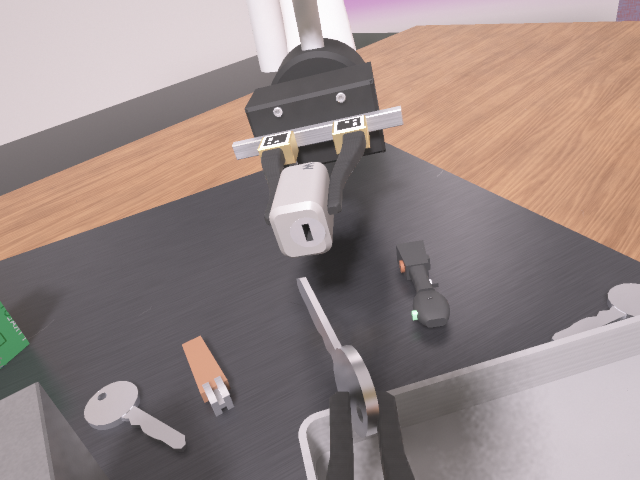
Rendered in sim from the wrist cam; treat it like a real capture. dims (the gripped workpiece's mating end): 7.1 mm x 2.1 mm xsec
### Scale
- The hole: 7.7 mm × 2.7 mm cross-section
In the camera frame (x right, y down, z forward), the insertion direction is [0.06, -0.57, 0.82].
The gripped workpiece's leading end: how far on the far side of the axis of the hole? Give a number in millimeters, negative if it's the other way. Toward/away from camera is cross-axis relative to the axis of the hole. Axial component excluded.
2.4
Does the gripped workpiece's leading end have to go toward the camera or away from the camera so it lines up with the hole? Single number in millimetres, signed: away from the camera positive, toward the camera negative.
-2.4
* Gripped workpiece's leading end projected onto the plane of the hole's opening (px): (305, 237)
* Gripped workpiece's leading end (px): (299, 280)
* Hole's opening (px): (307, 232)
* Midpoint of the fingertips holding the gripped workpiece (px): (361, 396)
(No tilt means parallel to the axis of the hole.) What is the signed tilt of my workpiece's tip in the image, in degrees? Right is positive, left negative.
-23°
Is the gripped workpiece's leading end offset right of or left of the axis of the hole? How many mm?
Left, 0.3 mm
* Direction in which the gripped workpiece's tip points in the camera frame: [-0.34, -0.56, 0.76]
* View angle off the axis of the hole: 34 degrees
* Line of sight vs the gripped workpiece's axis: 44 degrees
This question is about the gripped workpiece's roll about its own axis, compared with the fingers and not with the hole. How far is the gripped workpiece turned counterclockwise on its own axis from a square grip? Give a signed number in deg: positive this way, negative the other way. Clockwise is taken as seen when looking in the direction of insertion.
-1
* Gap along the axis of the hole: 24.8 mm
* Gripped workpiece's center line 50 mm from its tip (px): (362, 406)
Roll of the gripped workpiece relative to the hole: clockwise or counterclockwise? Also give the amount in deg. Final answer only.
Clockwise, 14 degrees
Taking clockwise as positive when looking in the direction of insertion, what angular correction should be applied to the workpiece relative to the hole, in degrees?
-14°
